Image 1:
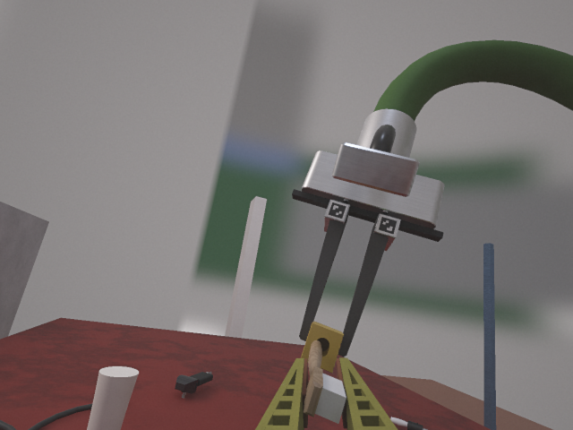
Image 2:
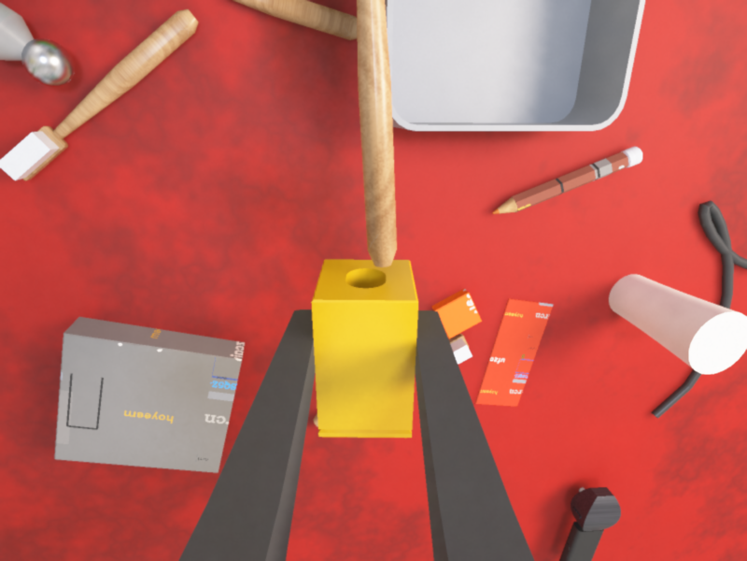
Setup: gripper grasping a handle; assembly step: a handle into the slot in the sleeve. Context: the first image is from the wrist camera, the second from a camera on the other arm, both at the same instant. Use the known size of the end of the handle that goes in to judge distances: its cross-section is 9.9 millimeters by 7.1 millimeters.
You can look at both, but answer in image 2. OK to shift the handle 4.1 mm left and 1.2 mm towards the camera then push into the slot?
Not yet. Tilt the handle's back end 3° right and 3° towards the camera, pivoting on its leading end. Then make that move, and guide it straight in.
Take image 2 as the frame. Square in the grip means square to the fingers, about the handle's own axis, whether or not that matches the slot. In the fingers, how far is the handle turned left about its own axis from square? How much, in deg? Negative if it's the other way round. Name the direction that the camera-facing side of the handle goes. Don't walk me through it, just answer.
21
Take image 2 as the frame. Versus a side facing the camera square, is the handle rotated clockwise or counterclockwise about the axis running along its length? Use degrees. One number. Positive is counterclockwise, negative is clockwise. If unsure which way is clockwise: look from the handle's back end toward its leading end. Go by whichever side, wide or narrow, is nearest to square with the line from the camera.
0
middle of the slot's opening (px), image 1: (321, 347)
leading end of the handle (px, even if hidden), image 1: (315, 347)
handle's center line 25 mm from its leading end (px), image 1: (315, 354)
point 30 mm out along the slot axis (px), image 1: (320, 352)
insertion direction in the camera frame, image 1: [0.14, 0.31, 0.94]
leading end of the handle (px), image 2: (382, 263)
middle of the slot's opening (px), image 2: (366, 277)
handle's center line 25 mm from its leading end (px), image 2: (377, 158)
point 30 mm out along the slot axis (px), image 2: (366, 152)
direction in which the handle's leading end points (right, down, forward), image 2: [0.05, 0.93, 0.35]
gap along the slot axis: 3.4 mm
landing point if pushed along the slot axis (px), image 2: (382, 276)
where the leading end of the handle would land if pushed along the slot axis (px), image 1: (315, 346)
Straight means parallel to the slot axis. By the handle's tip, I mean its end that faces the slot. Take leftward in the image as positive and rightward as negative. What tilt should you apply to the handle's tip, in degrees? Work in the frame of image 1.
-2°
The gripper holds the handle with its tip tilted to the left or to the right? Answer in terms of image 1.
The tip is tilted to the left.
